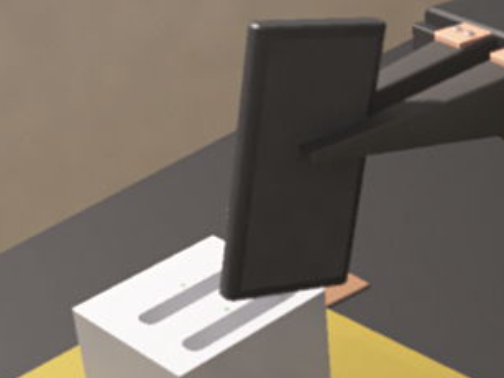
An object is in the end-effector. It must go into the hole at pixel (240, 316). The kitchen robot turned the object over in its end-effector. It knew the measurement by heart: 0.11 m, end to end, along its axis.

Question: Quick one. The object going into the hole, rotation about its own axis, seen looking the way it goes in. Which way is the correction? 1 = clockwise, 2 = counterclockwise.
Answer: 2
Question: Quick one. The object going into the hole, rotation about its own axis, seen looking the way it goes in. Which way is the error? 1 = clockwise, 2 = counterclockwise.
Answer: 1
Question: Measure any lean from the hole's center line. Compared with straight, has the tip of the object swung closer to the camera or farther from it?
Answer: closer
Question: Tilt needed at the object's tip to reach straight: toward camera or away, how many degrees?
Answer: Away, 6°
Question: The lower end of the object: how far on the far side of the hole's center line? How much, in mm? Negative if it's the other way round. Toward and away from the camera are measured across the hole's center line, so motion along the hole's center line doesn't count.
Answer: 0.6
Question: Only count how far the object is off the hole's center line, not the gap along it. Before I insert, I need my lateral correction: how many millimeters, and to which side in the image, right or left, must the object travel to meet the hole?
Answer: 18.6 mm, left
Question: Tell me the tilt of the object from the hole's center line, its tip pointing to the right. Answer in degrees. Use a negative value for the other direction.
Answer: -11
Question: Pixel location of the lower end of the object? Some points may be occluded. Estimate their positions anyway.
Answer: (284, 288)
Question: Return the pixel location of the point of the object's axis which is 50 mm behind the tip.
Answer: (299, 173)
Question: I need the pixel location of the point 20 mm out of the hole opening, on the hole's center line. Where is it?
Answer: (236, 275)
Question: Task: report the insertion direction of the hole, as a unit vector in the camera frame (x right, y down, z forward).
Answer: [0.12, 0.89, 0.44]
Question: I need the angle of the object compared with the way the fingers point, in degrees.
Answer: 77°
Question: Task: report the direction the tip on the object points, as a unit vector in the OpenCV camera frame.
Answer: [-0.09, 0.93, 0.35]
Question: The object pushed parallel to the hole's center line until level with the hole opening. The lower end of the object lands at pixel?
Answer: (286, 311)
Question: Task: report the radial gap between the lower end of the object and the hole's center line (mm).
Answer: 18.6 mm
